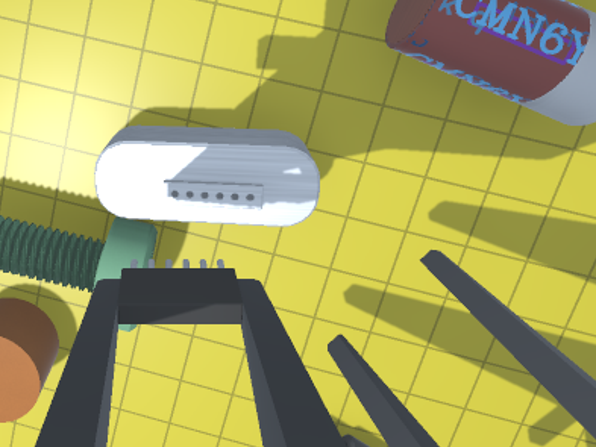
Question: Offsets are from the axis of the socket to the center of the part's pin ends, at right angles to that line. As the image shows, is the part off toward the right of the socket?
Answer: No
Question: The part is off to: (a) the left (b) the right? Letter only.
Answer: a
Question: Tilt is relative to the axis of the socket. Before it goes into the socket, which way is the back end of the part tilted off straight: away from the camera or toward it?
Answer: The back end is tilted 2.5° away from the camera.
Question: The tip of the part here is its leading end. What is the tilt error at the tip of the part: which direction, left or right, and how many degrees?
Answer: Left, 6.8°
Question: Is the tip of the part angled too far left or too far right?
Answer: Too far left
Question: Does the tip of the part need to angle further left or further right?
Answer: Further right
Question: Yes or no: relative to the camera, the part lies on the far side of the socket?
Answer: Yes
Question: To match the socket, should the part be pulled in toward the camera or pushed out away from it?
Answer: Pulled in
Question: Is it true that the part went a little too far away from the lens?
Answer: Yes
